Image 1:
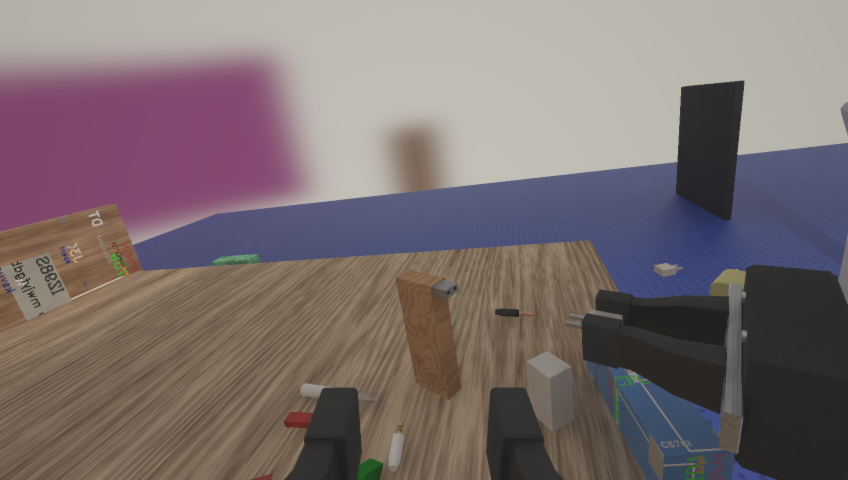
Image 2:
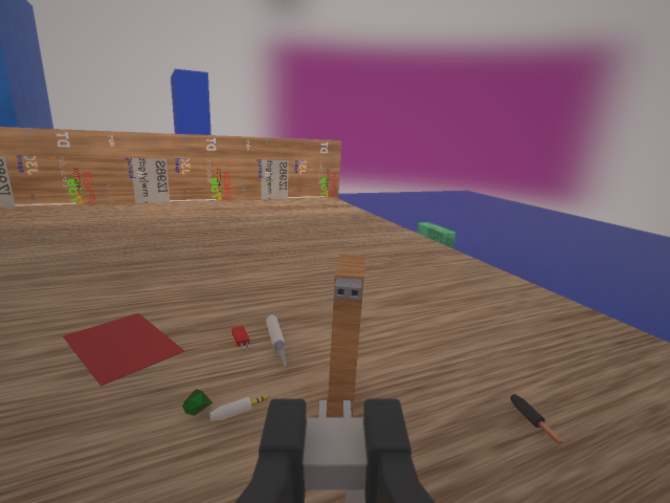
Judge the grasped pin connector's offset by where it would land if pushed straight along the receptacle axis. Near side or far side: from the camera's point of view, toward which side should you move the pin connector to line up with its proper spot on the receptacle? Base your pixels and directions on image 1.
Near side
